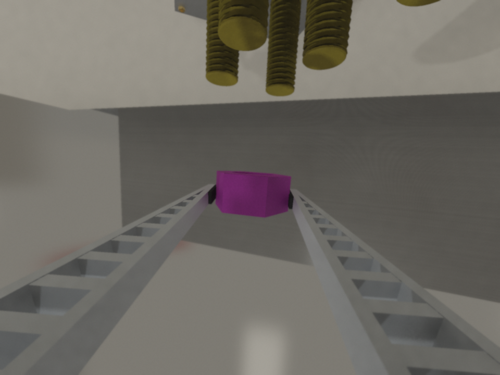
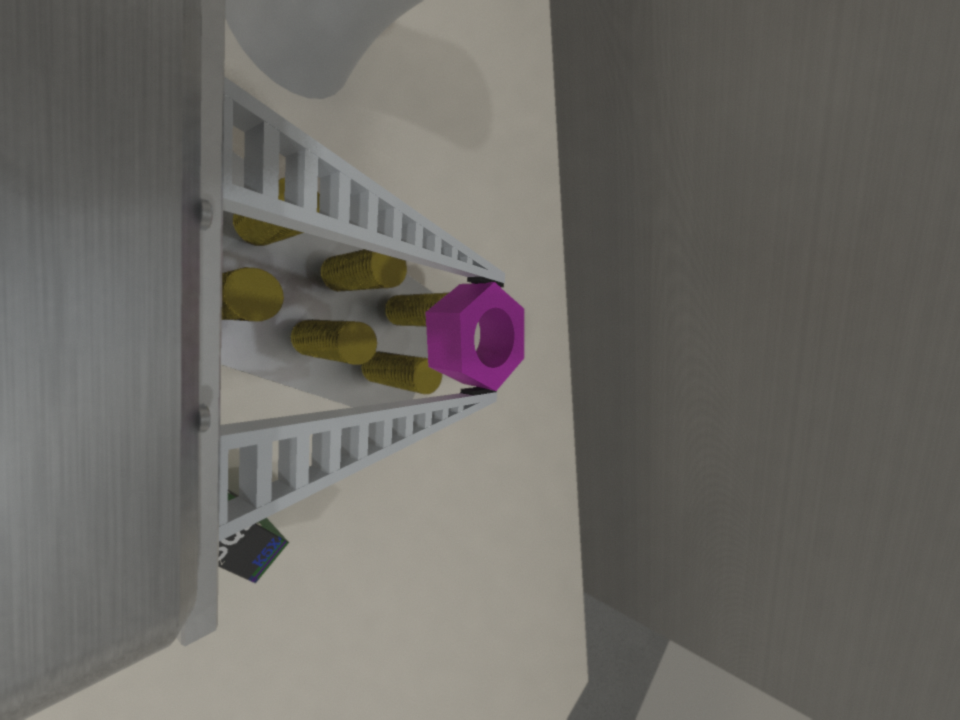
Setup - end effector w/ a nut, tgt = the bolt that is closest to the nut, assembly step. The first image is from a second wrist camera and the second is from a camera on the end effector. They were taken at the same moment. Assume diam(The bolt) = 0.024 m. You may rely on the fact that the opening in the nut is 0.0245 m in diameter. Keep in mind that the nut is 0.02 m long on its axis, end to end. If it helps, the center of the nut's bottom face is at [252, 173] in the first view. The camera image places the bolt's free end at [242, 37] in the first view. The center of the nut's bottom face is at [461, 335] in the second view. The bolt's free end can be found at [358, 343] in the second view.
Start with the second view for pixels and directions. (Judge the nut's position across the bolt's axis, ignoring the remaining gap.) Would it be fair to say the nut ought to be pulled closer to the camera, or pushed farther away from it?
pulled
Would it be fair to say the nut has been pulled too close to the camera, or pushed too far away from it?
pushed
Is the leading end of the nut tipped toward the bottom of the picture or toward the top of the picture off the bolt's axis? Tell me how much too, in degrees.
1° up
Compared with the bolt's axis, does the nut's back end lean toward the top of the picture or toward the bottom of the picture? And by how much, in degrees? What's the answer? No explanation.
1° down
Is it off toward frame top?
Yes
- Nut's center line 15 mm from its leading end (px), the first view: [251, 198]
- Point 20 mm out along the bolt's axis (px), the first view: [240, 82]
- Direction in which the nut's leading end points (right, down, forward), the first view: [0.07, -0.99, -0.13]
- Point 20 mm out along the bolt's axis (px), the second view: [379, 345]
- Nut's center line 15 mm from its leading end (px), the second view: [485, 337]
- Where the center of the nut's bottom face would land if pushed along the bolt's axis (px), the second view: [381, 330]
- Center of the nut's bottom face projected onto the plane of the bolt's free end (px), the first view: [259, 54]
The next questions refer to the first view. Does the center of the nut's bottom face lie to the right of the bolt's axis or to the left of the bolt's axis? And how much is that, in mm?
8.9 mm right
